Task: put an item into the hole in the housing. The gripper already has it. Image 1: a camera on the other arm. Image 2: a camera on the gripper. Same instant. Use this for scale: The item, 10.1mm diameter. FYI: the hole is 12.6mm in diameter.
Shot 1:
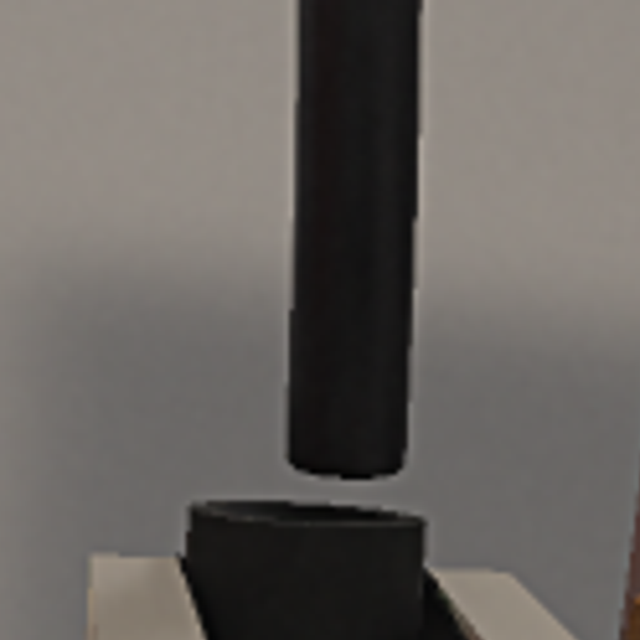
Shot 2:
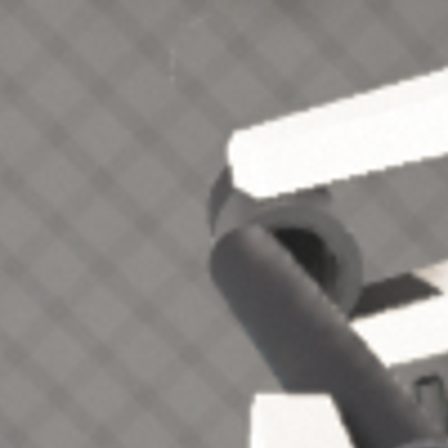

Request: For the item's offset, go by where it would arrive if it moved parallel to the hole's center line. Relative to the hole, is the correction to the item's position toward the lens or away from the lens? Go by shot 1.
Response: Toward the lens
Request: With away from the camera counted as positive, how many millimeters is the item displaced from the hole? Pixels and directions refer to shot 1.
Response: 6.5 mm
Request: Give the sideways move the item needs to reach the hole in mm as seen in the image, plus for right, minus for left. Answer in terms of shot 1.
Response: -2.8 mm
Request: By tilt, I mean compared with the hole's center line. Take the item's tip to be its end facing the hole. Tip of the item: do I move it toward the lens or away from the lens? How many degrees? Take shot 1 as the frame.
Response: Toward the lens, 8°
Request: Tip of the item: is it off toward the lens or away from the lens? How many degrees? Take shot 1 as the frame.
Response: Away from the lens, 8°
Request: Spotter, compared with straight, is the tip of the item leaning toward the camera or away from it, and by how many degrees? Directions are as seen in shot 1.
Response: Away from the camera, 8°
